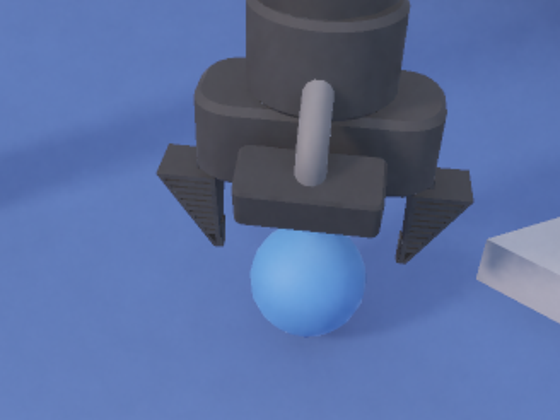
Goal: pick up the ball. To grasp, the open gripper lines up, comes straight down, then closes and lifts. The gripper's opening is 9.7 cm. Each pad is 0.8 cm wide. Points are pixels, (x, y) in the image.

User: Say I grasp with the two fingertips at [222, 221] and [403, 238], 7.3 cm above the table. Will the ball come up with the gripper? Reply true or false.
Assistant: false
